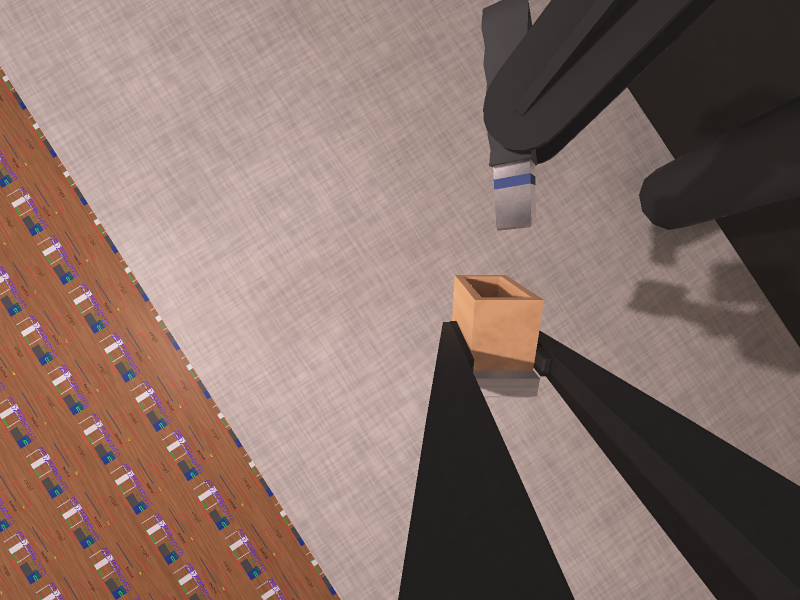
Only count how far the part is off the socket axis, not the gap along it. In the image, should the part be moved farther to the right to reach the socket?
No
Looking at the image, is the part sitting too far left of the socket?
No
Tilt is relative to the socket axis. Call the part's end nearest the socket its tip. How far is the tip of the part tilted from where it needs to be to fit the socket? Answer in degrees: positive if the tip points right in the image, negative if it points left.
+8°
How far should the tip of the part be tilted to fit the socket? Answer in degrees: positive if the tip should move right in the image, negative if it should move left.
-8°
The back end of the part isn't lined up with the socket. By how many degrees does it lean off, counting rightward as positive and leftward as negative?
-8°
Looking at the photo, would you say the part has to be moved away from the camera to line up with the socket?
No
